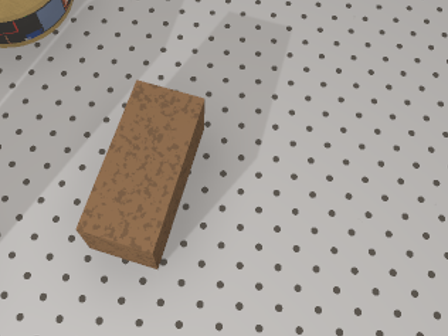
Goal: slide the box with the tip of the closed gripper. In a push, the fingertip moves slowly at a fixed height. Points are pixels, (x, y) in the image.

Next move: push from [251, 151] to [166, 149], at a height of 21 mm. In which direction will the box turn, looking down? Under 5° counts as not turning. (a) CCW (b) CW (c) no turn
a
